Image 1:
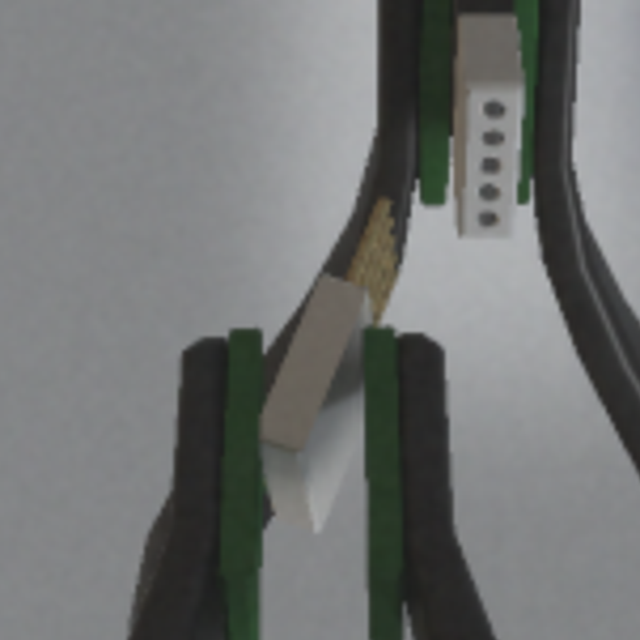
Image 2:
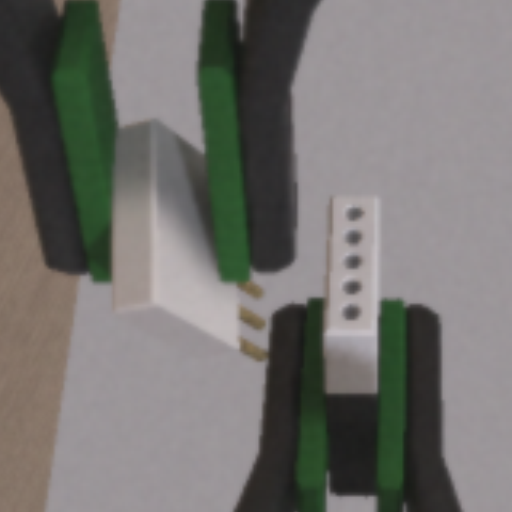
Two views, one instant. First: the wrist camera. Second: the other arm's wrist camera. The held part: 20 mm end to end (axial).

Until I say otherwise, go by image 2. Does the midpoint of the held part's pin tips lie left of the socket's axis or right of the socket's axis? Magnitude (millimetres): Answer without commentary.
left, 7.6 mm

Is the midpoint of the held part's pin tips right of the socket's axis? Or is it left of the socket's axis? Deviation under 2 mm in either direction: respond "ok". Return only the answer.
left

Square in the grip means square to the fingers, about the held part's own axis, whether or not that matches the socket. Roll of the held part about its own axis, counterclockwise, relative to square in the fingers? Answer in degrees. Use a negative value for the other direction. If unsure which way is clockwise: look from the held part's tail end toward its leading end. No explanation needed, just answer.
3.9

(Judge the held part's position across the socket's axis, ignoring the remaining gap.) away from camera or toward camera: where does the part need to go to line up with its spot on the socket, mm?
away from camera, 4.3 mm

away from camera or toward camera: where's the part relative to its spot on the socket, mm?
toward camera, 4.3 mm

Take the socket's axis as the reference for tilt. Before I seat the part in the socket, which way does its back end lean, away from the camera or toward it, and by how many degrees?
Toward the camera, by 18.9 degrees.

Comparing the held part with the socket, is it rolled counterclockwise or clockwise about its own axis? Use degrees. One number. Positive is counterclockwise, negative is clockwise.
1.3

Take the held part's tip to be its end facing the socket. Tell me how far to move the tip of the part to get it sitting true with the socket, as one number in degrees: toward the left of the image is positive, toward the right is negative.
22.6°

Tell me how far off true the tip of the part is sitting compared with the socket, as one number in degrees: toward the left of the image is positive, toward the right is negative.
-22.6°
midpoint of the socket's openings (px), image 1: (490, 166)
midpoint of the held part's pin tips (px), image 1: (389, 237)
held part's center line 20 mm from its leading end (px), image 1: (288, 483)
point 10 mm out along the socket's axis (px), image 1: (498, 260)
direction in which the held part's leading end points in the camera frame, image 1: [0.35, -0.80, 0.49]
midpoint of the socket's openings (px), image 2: (352, 260)
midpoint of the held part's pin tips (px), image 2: (258, 293)
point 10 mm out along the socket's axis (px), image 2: (350, 180)
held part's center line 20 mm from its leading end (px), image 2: (134, 214)
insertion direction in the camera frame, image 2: [0.00, 0.69, 0.72]
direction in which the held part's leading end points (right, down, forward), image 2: [0.36, 0.37, 0.86]
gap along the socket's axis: 2.0 mm
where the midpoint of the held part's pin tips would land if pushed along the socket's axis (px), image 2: (259, 308)
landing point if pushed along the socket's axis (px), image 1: (388, 218)
